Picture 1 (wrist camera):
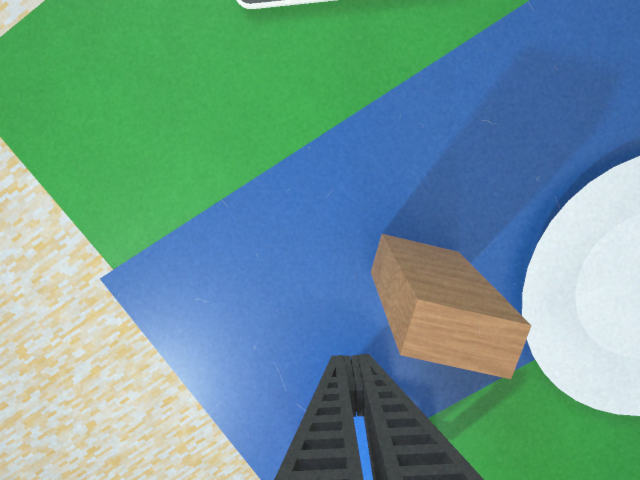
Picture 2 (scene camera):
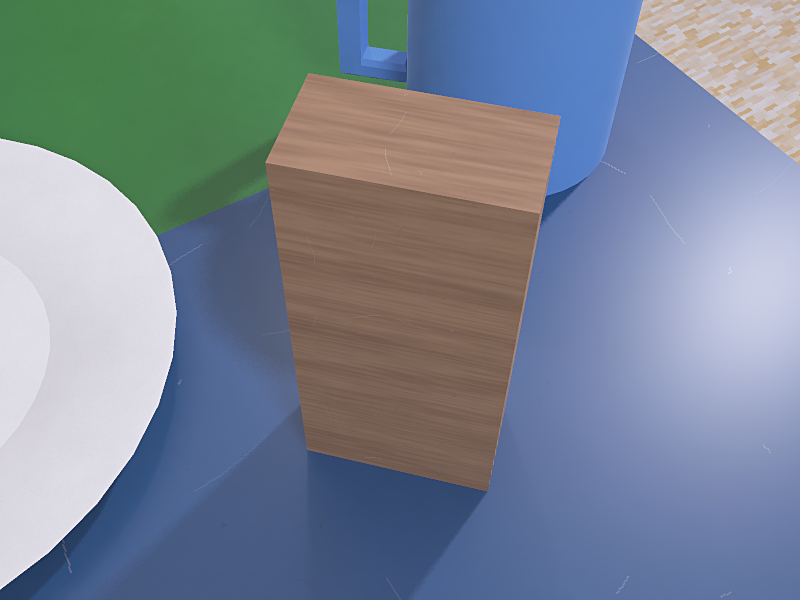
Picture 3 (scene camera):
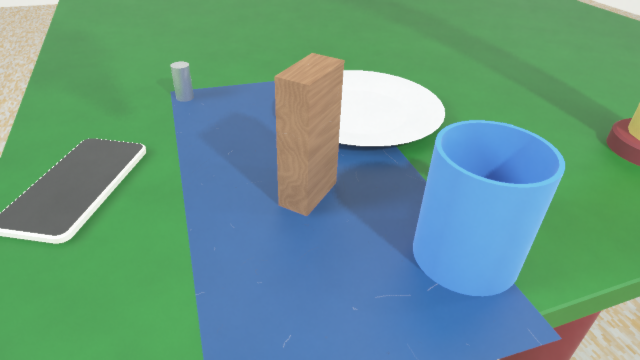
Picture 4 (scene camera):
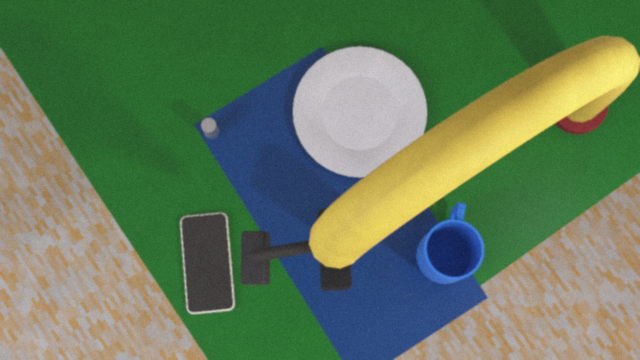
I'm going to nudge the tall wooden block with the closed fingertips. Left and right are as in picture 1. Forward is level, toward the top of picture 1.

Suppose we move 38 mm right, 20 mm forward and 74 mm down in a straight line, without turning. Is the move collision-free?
Yes.
